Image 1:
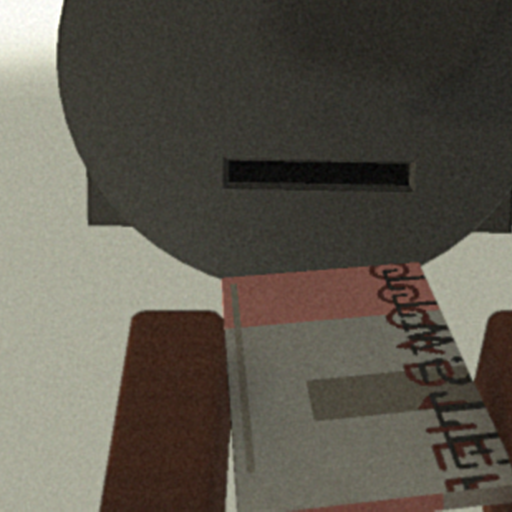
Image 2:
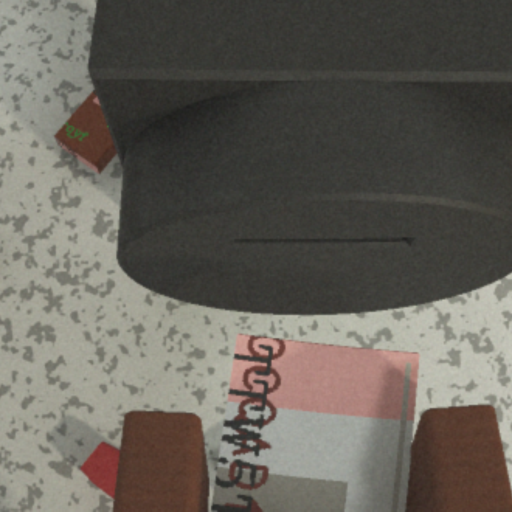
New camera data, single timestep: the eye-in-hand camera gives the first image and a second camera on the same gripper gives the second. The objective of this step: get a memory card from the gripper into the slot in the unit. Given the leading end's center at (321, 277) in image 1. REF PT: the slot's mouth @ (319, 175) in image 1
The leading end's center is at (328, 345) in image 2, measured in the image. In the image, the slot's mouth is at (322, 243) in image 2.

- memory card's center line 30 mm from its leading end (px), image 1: (376, 488)
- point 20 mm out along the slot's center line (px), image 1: (323, 261)
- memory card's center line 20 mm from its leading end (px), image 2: (310, 494)
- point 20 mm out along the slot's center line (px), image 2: (325, 381)
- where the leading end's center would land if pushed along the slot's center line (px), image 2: (325, 233)
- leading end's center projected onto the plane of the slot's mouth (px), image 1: (318, 207)
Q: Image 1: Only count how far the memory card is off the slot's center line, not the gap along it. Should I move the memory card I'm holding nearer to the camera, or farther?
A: I should move it nearer.
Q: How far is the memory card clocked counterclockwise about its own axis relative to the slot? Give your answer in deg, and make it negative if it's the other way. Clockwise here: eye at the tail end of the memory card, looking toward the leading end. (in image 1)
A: 1
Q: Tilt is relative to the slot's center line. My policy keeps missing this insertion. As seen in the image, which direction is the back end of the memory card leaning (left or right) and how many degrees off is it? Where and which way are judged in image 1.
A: Right, 8 degrees
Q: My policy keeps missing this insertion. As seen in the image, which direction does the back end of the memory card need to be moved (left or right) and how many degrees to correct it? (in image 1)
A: Left, 8 degrees
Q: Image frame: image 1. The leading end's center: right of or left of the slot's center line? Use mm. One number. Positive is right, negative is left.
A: -0.3
